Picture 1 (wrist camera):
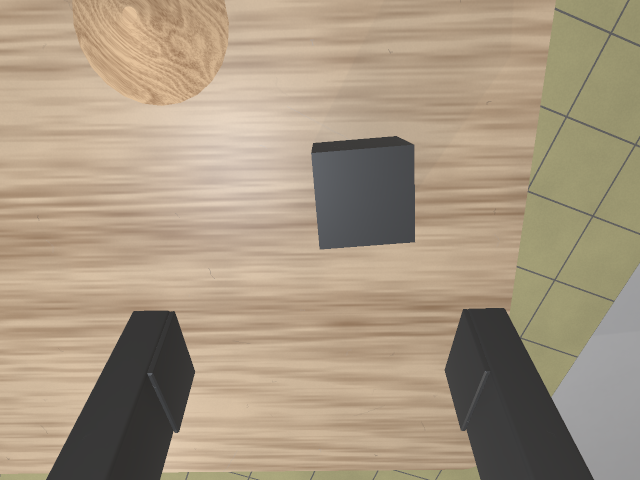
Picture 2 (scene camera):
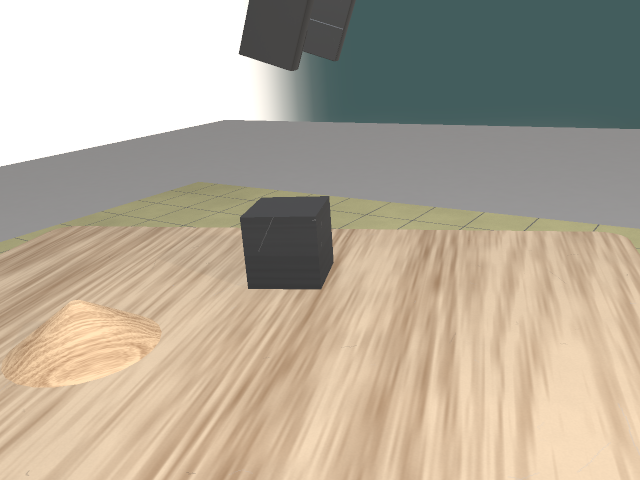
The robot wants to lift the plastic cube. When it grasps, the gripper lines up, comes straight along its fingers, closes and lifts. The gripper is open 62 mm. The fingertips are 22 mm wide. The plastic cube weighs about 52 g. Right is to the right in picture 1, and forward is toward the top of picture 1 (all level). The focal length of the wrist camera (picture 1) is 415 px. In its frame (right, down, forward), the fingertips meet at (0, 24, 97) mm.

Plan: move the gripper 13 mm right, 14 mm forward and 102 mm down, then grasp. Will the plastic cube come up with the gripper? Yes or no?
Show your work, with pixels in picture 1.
Open fingertips: (281, 191) and (417, 190)
Their height above the table: 10 mm
Way in: clear.
The fingers overlap it by 33 mm from their tips.
Width at the pads: 38 mm
Once gripped, the pads press on it head-on.
Weight: about 52 g
Center of mass: (360, 189)
The pads can hold that.
Answer: Yes

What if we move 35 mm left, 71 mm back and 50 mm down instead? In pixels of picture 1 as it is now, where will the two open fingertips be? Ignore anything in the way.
(155, 427) and (309, 426)

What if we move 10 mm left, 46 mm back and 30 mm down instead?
(198, 411) and (382, 409)

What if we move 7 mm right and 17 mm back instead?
(220, 403) and (472, 402)

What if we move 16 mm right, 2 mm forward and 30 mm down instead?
(269, 282) and (477, 280)
